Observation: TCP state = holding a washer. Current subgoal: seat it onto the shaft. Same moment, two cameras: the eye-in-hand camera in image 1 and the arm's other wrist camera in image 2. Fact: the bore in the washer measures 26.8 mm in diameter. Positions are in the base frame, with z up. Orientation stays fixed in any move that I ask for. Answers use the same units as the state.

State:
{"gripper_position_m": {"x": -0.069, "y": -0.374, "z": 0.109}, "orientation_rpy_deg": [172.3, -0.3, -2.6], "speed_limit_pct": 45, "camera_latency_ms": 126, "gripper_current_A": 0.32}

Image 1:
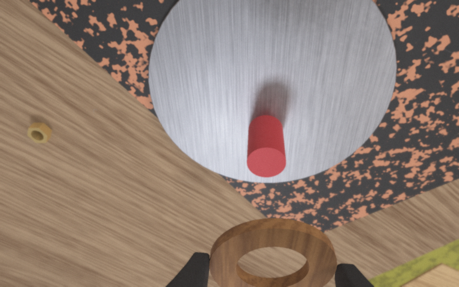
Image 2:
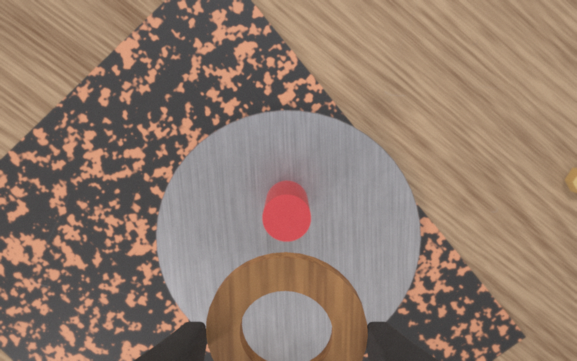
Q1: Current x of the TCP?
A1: -0.069
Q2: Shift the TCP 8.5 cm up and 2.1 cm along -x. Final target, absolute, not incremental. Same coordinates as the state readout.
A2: {"x": -0.090, "y": -0.374, "z": 0.194}
